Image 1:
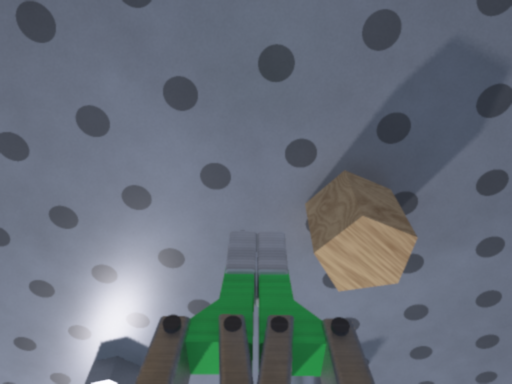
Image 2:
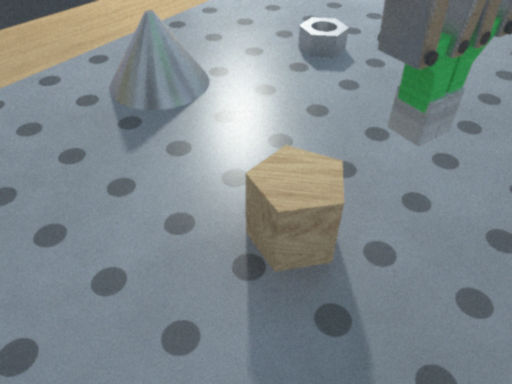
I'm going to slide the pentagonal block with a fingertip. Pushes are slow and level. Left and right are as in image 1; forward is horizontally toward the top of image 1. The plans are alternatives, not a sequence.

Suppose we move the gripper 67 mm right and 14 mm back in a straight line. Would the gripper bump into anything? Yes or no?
No

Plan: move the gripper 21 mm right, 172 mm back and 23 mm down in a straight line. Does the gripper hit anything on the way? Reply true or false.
true

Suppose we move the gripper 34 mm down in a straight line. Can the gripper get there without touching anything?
Yes.

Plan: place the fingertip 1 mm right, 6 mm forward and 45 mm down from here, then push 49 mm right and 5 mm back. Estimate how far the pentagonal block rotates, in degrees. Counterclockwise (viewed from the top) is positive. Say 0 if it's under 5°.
-47

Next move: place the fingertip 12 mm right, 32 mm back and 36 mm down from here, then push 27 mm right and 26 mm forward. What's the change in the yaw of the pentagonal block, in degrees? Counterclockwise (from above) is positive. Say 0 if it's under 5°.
-47
